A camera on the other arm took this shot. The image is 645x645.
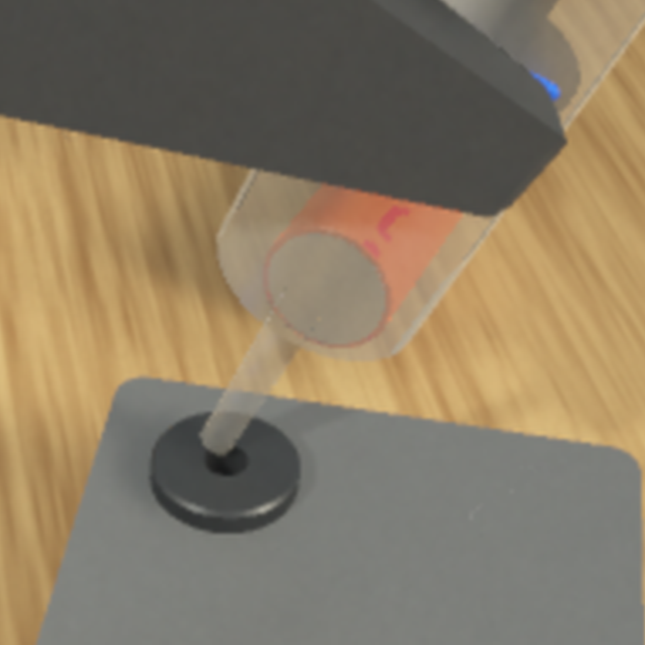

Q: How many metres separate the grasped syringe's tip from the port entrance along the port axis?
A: 0.0008 m
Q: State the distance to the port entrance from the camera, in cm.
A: 14.2 cm
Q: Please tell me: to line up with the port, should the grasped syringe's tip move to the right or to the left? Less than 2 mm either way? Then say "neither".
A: neither
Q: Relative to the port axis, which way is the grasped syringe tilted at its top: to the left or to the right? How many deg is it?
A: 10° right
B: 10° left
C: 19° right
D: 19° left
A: C
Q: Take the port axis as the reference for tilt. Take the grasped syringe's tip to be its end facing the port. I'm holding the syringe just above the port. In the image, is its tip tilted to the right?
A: No
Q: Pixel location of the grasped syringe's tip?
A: (215, 441)
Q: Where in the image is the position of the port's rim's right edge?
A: (248, 462)
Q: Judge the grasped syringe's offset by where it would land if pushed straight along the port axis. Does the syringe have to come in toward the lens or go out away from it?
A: in
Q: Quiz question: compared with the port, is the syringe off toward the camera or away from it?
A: Away from it
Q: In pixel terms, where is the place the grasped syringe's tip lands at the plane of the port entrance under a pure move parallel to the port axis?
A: (215, 446)
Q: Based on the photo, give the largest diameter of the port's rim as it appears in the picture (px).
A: 45 px
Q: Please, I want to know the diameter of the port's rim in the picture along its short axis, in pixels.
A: 32 px
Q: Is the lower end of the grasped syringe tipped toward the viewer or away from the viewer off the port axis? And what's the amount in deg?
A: Away, 1°
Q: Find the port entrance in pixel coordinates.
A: (226, 460)
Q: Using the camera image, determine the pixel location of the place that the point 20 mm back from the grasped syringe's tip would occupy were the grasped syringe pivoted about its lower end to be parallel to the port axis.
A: (234, 278)
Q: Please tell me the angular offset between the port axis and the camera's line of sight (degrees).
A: 46°
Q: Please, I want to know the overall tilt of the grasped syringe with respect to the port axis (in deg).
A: 19°
